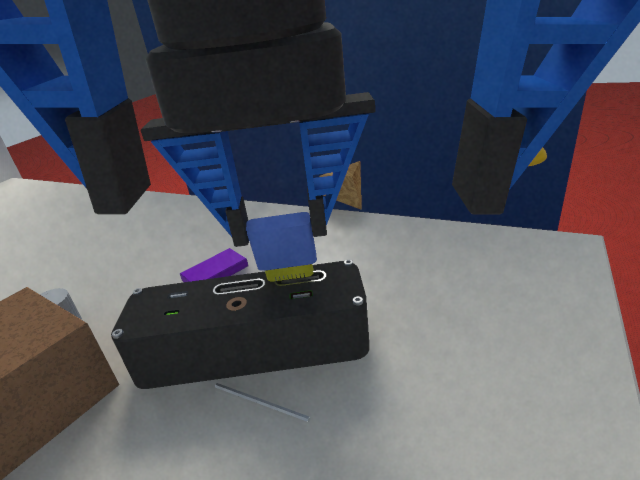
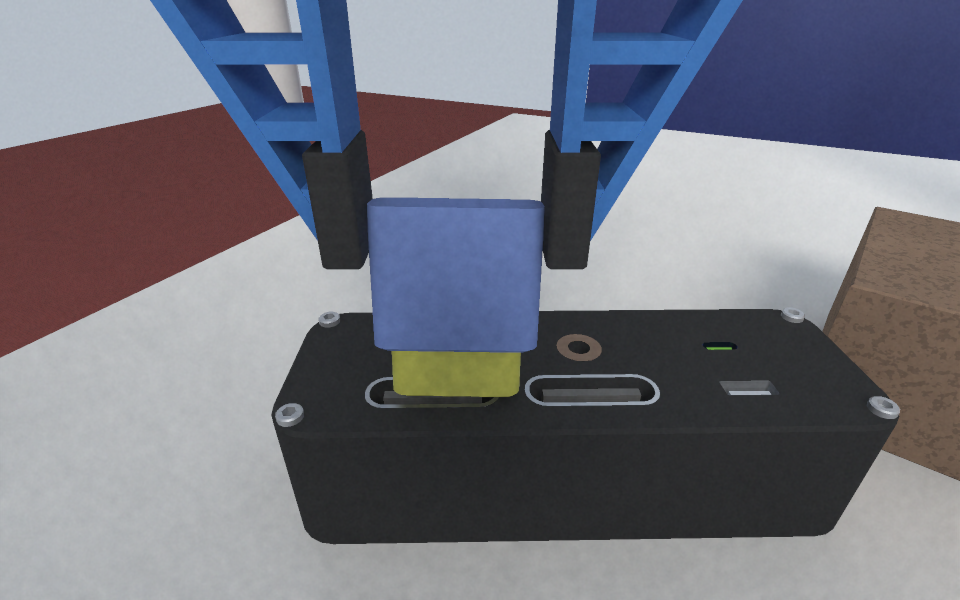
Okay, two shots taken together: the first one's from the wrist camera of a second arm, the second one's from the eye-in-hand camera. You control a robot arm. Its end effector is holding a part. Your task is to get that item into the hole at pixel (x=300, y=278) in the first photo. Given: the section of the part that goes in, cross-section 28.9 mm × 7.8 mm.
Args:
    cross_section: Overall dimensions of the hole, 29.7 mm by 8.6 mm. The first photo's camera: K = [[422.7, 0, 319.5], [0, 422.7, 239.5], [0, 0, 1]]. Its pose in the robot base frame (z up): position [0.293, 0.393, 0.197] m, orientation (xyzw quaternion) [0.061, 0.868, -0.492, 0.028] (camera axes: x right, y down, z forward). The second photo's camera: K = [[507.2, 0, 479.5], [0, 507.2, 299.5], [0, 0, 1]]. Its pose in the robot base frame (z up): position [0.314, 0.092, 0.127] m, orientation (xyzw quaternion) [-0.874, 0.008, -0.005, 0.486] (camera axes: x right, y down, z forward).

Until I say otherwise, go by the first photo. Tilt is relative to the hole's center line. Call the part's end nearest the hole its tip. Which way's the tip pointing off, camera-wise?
Away from the camera.
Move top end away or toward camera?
away
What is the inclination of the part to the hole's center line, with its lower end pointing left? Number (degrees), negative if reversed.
-2
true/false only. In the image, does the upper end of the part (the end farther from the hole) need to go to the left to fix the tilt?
false
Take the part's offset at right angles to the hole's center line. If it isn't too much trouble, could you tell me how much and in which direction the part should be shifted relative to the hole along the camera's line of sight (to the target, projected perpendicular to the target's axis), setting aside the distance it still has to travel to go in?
2 mm toward the camera
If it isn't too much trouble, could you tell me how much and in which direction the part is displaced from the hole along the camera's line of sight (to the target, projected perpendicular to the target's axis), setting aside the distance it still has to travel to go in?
2 mm away from the camera
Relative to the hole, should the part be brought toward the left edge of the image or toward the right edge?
It should be brought toward the right edge.
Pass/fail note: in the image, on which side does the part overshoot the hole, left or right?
Left
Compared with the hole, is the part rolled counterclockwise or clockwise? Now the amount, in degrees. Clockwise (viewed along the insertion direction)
Clockwise, 1°
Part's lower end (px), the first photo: (290, 274)
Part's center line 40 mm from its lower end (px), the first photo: (278, 225)
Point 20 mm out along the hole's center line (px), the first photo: (295, 250)
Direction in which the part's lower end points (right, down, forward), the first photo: [0.11, 0.73, 0.68]
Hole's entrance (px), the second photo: (432, 391)
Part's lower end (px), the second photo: (456, 388)
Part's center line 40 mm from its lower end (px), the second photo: (456, 215)
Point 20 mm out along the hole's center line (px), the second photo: (428, 321)
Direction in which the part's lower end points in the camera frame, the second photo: [-0.02, 0.94, 0.35]
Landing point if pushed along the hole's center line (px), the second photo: (456, 395)
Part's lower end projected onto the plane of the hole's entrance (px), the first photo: (290, 277)
